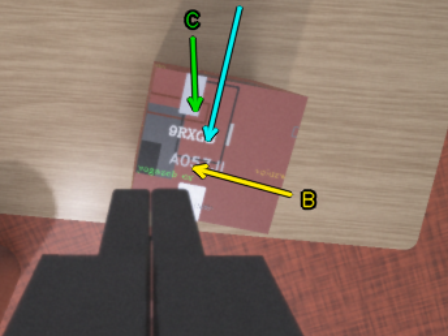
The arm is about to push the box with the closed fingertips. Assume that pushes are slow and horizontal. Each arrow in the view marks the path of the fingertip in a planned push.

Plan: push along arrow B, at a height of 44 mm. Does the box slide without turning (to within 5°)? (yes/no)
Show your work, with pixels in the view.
The push goes from (290, 194) to (194, 168).
In the view, it goes mostly left.
The center of mass is at (202, 134).
The push's line passes below the center of mass.
Pushing left, below the center of mass, turns it clockwise.
Answer: no
